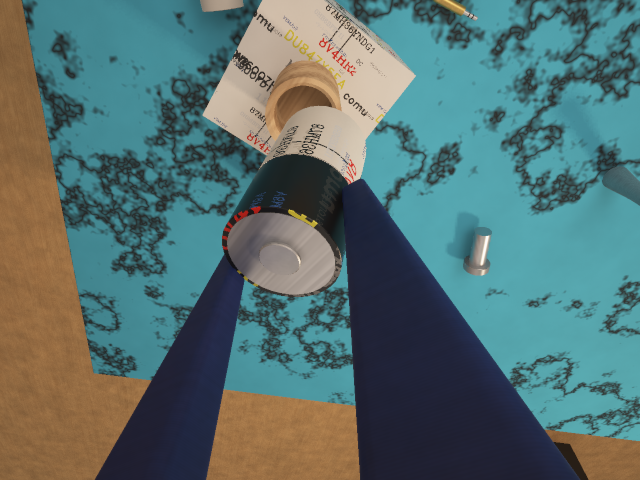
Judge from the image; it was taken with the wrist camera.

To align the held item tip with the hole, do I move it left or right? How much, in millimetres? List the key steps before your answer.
Tip at (323, 147), hole at (303, 118)
Gap along the axis ≈ 76.4 mm
Pushed straight in, it lands at (322, 93)
Its miss has a component of 17.2 px right
Scale that way ≈ 1.81 px/mm
Offset = 17.2 / 1.81 = 9.5 mm
Final answer: 9.5 mm left
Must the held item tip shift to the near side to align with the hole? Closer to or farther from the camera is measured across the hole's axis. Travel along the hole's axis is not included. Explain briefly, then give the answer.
Tip at (323, 147), hole at (303, 118)
Gap along the axis ≈ 76.4 mm
Pushed straight in, it lands at (322, 93)
Its miss has a component of 25.1 px to the near side
Scale that way ≈ 1.84 px/mm
Offset = 25.1 / 1.84 = 13.6 mm
Final answer: No
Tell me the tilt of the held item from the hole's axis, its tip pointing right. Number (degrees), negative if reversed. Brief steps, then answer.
Tip at (323, 147)
50 mm back along its center line: (290, 231)
If it were straight, that would be at (324, 216)
The difference has a component of 32.8 px left
At about 3.55 px/mm, that's 32.8 / 3.55 = 9.2 mm
Its rear end leans asin(9.2 / 50) = 11° that way, so its tip points right
Final answer: 11
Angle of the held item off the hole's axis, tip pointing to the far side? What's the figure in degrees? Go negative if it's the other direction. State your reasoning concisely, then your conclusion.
If it were straight, the held item would be seen about 22° from end-on
It's seen about 30° from end-on
Its rear end leans 30 - 22 = 8° to the far side, so its tip points to the near side
Final answer: -8
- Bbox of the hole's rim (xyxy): [273, 86, 333, 146]
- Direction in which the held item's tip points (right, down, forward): [0.19, -0.65, 0.73]
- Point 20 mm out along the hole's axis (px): (302, 130)
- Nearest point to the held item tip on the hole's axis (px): (297, 178)
